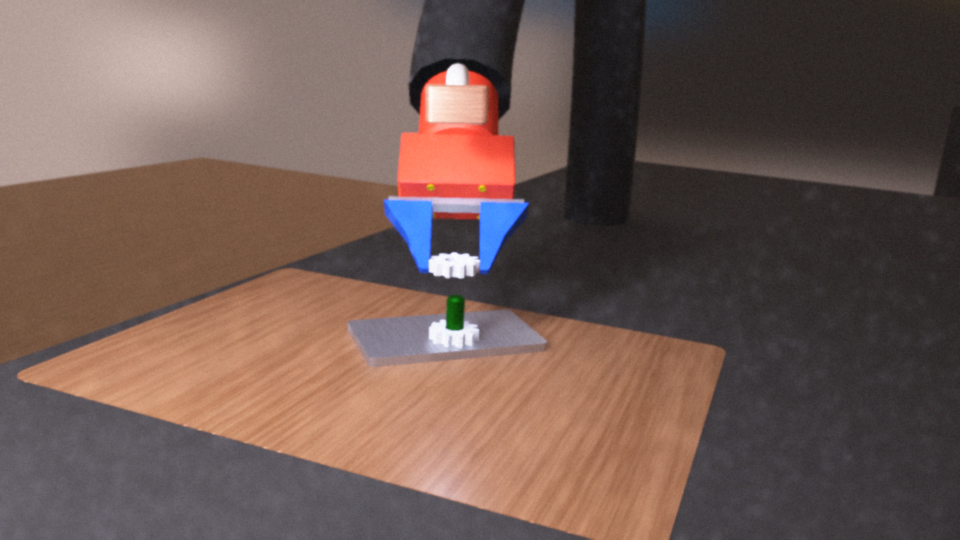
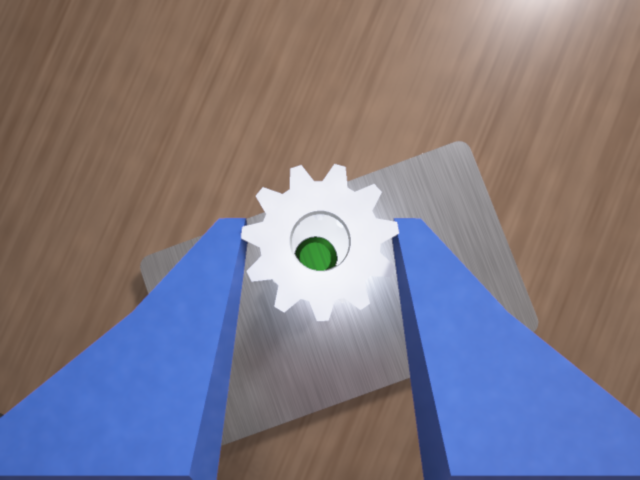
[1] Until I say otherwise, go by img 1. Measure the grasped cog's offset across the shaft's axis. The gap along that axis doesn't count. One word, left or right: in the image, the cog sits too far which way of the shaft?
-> left
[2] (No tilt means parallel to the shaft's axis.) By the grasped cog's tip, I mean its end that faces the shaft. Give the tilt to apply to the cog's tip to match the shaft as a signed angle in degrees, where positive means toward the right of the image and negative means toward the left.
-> -2°
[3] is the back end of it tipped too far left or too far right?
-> left
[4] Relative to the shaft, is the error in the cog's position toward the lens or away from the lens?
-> Toward the lens
